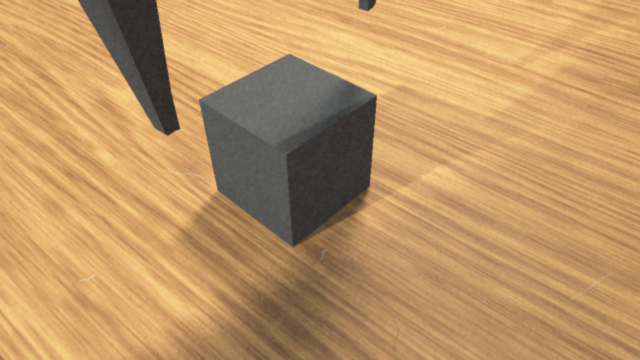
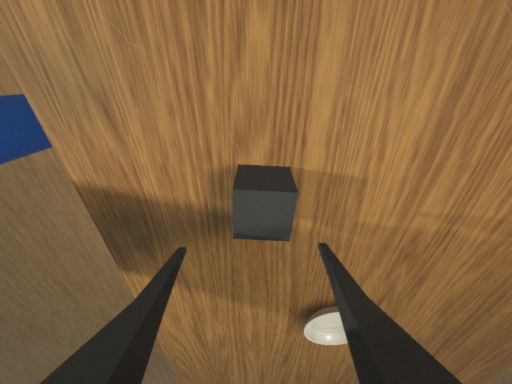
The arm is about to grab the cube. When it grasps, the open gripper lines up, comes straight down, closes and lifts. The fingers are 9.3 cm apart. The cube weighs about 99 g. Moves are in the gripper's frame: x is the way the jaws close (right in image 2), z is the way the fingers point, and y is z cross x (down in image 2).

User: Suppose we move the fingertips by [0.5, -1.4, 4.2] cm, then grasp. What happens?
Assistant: It's held firmly, and lifts cleanly.

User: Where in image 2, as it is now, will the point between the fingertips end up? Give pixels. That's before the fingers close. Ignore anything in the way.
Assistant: [257, 198]

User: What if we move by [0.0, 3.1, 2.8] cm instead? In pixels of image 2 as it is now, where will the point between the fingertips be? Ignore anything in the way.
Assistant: [254, 249]

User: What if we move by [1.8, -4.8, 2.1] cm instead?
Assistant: [275, 170]

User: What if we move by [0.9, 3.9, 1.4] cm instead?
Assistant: [265, 267]

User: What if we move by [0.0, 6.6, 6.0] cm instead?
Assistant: [256, 249]
